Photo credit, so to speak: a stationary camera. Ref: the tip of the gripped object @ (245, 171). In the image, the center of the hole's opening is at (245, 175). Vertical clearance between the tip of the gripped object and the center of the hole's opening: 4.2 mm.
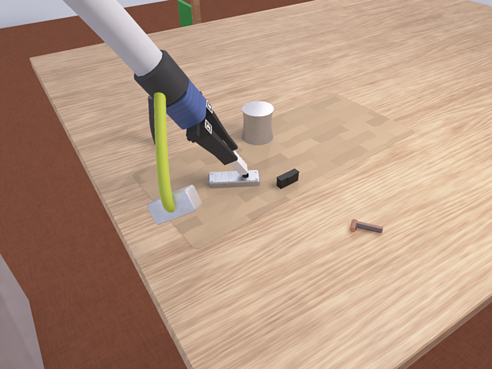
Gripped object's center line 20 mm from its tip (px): (239, 164)
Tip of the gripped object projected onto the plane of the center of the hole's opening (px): (245, 173)
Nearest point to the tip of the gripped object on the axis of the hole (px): (245, 173)
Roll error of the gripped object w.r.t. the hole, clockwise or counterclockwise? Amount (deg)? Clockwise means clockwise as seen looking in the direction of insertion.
Hard to tell from this view: probably between 17 deg clockwise and 32 deg counterclockwise. A closer look or another angle would help.
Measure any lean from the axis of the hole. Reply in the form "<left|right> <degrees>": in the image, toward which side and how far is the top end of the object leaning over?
left 29
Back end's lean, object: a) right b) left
b
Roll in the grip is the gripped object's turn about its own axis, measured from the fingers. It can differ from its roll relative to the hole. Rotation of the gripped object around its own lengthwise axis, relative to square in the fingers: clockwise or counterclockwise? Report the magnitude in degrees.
Hard to tell from this view: somewhere between 35 deg clockwise and 14 deg counterclockwise. A closer look or another angle would help.
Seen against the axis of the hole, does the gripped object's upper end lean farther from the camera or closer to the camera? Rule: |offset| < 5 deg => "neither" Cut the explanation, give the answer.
Closer
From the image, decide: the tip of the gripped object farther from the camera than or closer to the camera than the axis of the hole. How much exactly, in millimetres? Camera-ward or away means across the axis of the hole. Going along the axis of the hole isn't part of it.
Unclear from this view: probably between 1.0 mm farther and 12.0 mm farther. A closer look or another angle would help.
